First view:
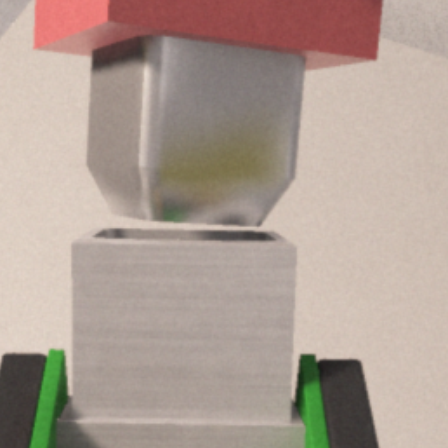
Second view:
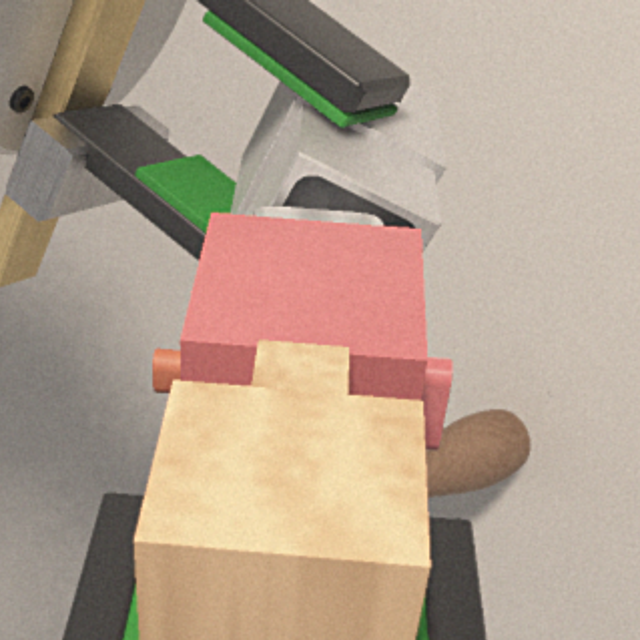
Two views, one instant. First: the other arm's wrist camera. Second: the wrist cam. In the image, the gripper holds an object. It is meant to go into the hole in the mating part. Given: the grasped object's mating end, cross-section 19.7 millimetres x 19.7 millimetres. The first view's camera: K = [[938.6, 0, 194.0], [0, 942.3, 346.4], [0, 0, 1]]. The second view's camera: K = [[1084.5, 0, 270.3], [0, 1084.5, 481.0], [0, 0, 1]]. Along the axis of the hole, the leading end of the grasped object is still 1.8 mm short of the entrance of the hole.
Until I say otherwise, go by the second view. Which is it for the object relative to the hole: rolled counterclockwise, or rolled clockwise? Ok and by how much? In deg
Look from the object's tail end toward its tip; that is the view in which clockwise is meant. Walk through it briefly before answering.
Across its tip, its midline runs from [268, 247] to [361, 255]
Matched to the hole, that would run from [273, 231] to [355, 271]
So it's rolled about 24° counterclockwise
Answer: counterclockwise, 24°
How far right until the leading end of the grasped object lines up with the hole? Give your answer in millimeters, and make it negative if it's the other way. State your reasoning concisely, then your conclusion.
Tip at [314, 251], hole at [332, 255]
Gap along the axis ≈ 1.8 mm
Pushed straight in, it lands at [315, 246]
Its miss has a component of 17.5 px left
Scale that way ≈ 6.54 px/mm
Offset = 17.5 / 6.54 = 2.7 mm
Answer: +2.7
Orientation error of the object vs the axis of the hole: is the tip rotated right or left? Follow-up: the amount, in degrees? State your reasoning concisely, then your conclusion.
Tip at [314, 251]
50 mm back along its center line: [294, 468]
If it were straight, that would be at [302, 452]
The difference has a component of 7.6 px left
At about 8.59 px/mm, that's 7.6 / 8.59 = 0.9 mm
Its tail end leans asin(0.9 / 50) = 1° that way, so its tip points right
Answer: right, 1°
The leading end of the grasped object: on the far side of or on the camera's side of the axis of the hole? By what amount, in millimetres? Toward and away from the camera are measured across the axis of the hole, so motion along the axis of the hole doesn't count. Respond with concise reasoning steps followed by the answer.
The second view: tip at [314, 251], hole at [332, 255]
The first view: tip at [184, 220], hole at [184, 234]
Let g be the gap along the axis, d the offset away from the second view's camera, and s the offset to the right in the second view
s ≈ -2.7 mm
In the second view it looks -0.5 mm out along the axis: 0.46 g + 0.89 d + 0.02 s = -0.5
In the first view it looks 1.6 mm out along the axis: 1.0 g + 0.03 d + 0.05 s = 1.6
Solving: g = 1.8 mm, d = -1.4 mm
Answer: camera's side, 1.4 mm
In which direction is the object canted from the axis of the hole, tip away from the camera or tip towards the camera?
towards
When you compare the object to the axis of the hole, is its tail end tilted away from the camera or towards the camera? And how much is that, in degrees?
away, 3°
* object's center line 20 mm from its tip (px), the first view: [196, 41]
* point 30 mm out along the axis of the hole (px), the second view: [328, 361]
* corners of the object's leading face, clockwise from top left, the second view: [270, 205], [366, 213], [356, 295], [266, 287]
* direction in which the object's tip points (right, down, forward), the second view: [0.08, -0.66, 0.74]
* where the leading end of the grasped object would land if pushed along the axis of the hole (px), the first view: [183, 236]
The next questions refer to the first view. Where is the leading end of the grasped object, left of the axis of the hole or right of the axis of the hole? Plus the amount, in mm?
left, 0.1 mm
